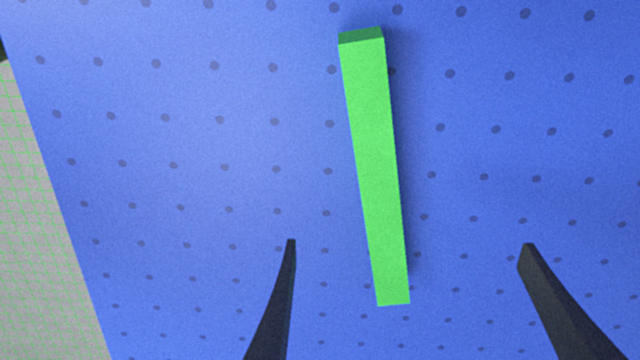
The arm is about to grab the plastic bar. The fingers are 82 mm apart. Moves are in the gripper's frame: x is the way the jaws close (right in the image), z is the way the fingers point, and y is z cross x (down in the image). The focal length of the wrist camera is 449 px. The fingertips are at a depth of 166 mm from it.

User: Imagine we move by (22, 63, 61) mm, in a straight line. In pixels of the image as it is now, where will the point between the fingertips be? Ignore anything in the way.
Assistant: (422, 267)

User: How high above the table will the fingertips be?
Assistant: 39 mm

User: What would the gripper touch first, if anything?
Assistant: Nothing

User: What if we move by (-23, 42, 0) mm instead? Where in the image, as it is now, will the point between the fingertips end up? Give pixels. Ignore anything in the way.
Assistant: (342, 328)

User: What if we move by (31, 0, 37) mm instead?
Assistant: (466, 197)
